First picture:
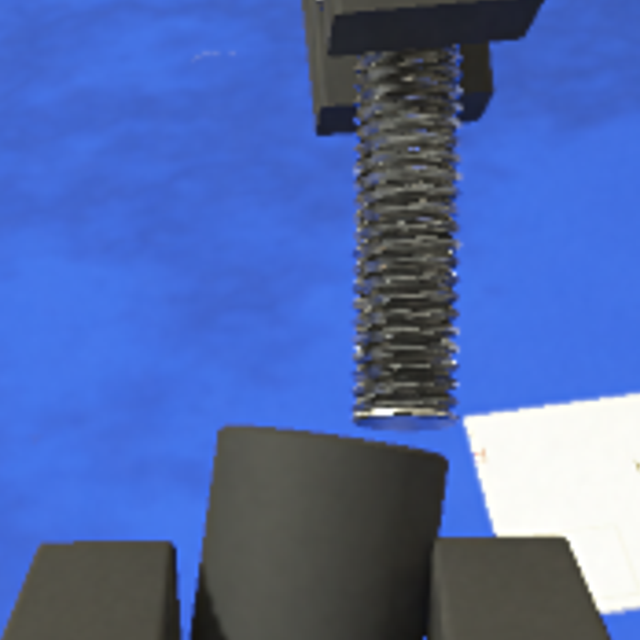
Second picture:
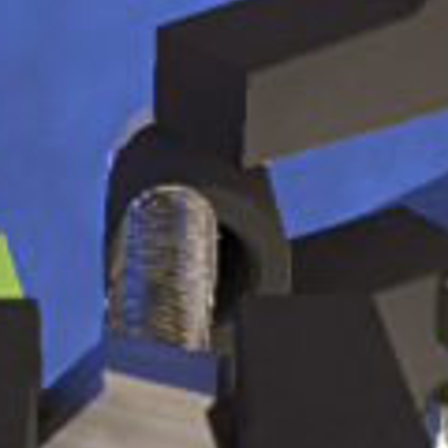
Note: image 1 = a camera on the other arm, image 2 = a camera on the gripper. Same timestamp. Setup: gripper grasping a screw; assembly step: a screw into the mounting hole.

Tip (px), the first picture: (404, 424)
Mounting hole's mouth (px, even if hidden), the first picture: (333, 441)
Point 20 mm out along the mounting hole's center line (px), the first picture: (372, 161)
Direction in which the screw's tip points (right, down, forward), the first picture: [-0.02, 0.99, -0.10]
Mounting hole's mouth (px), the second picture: (197, 272)
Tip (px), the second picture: (171, 225)
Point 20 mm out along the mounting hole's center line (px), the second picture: (207, 365)
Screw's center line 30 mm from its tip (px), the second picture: (143, 415)
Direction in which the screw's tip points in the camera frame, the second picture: [0.06, -0.44, 0.90]
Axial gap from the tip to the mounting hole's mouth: 2 mm
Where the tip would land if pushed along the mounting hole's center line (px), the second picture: (170, 218)
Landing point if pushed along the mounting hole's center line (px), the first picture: (400, 452)

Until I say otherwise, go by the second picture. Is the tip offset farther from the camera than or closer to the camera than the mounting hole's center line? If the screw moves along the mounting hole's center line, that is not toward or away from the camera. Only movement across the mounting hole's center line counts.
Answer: Closer

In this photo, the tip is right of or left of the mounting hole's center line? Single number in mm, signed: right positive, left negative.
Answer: -2

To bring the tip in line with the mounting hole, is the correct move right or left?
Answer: Right

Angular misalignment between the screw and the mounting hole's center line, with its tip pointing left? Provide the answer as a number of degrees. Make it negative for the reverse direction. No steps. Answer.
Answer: -5

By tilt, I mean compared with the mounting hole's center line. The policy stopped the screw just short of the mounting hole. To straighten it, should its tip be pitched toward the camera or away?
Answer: Its tip should be pitched away from the camera.

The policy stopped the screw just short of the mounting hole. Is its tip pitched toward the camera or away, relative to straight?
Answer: Its tip is pitched toward the camera.

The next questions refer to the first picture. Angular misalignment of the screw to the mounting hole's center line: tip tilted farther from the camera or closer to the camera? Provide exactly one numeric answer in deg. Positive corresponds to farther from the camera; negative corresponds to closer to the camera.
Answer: -4

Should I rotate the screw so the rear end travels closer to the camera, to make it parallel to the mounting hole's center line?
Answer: Yes
